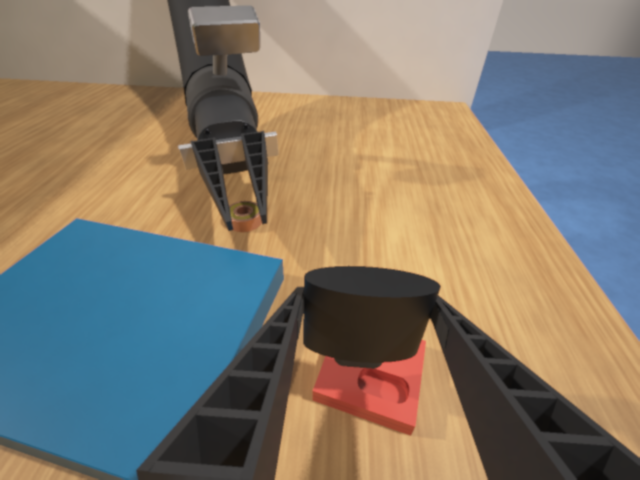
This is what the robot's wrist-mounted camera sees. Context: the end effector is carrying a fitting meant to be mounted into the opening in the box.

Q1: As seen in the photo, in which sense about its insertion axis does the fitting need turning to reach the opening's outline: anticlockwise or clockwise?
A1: clockwise

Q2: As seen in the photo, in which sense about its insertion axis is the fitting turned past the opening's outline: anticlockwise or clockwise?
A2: anticlockwise

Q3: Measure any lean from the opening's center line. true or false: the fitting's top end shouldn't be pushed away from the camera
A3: true

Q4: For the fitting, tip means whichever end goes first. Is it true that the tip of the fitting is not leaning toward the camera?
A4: No
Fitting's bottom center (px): (357, 357)
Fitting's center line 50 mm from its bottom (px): (370, 289)
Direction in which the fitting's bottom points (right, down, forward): [-0.04, 0.79, 0.61]
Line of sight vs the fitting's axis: 34.7°
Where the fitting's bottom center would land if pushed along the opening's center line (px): (353, 380)
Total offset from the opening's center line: 16.6 mm
